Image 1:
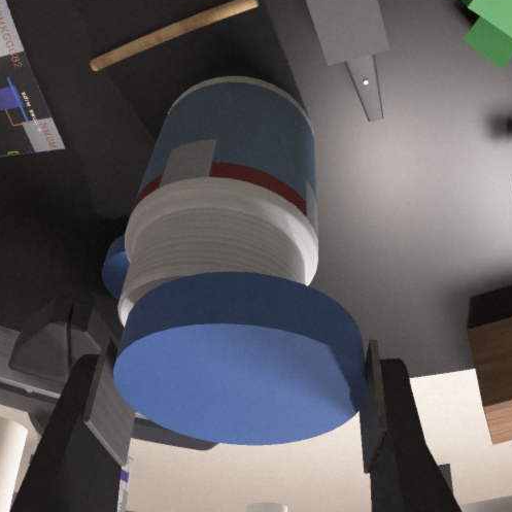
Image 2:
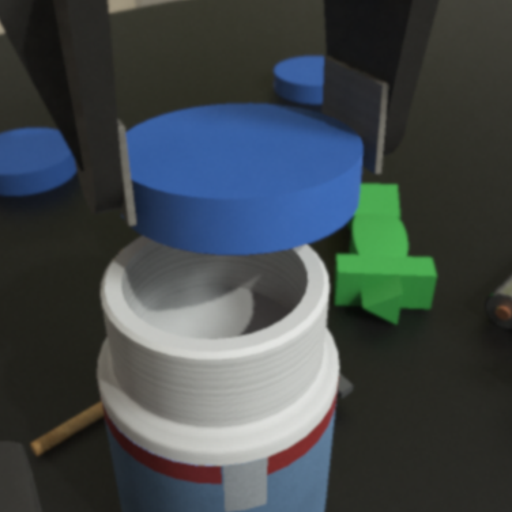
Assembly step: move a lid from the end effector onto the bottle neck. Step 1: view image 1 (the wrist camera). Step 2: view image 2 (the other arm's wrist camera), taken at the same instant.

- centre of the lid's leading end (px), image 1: [242, 350]
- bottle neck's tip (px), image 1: [209, 331]
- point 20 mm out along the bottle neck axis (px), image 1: [200, 406]
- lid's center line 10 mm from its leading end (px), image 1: [239, 392]
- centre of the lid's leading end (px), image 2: [238, 194]
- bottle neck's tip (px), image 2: [214, 275]
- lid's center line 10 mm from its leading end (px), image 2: [237, 150]
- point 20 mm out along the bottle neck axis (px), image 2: [211, 190]
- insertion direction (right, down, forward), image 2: [0.02, 0.82, 0.57]
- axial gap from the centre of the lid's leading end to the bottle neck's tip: 11.0 mm
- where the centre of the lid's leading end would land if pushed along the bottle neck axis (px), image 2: [239, 237]
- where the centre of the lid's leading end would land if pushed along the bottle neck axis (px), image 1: [246, 307]
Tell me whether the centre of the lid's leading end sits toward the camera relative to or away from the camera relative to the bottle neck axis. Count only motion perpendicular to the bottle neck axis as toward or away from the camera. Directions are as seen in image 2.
away
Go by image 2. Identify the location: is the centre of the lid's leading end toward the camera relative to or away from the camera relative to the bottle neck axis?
away
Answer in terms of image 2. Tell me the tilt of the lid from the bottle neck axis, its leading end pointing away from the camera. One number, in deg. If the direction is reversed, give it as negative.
-4.5
